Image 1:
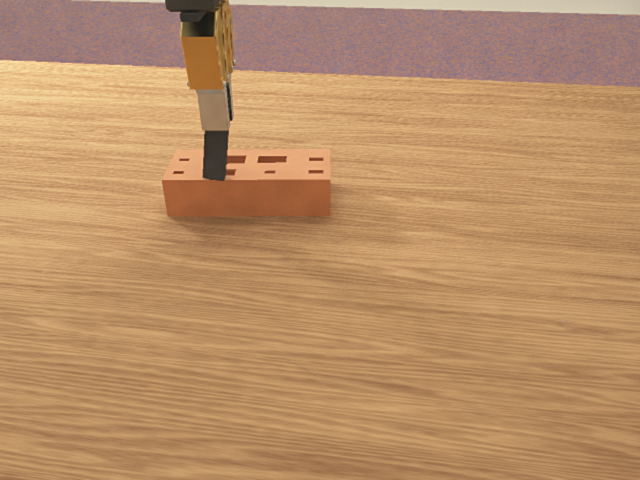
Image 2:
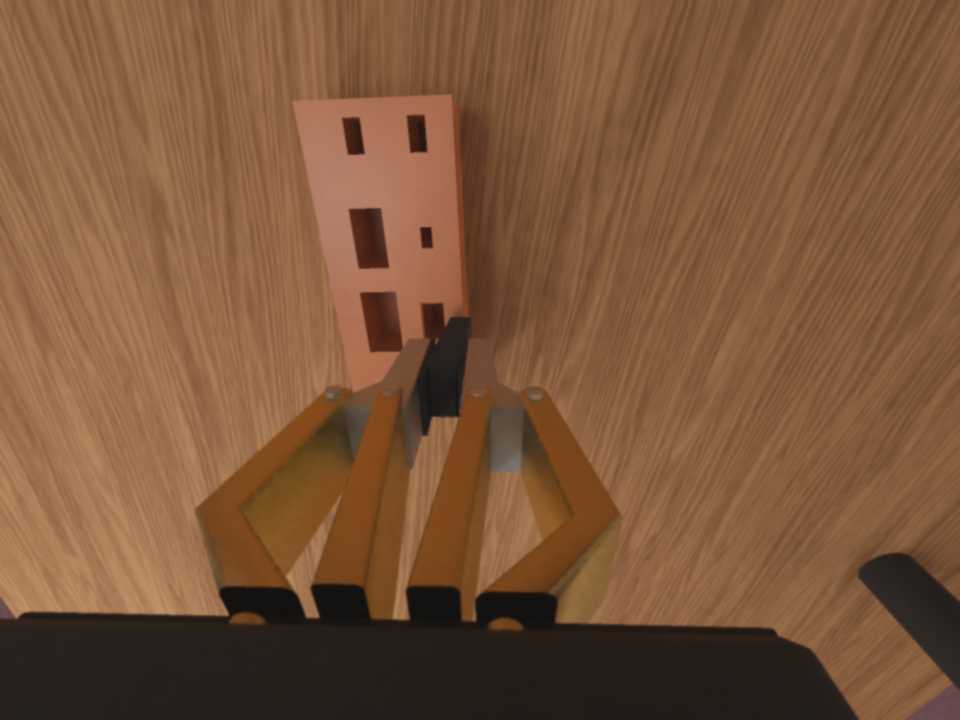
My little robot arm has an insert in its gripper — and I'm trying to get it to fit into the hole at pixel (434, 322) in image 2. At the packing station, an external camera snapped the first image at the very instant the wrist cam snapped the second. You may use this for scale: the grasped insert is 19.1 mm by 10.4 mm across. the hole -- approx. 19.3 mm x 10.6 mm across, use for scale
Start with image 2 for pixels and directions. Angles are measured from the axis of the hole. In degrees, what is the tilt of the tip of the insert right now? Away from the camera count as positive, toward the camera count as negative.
+8°
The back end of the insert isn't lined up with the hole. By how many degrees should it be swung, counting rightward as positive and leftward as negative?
+3°
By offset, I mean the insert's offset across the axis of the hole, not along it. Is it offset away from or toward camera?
Away
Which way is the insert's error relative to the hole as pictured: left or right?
Right
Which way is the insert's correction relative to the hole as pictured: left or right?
Left
